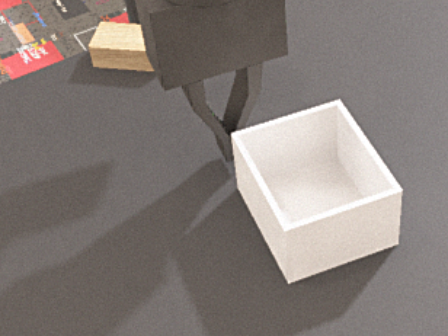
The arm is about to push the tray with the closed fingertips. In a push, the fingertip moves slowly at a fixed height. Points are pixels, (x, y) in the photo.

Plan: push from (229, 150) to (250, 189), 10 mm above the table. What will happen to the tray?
It slides, and turns counterclockwise by about 10° (seen from above).
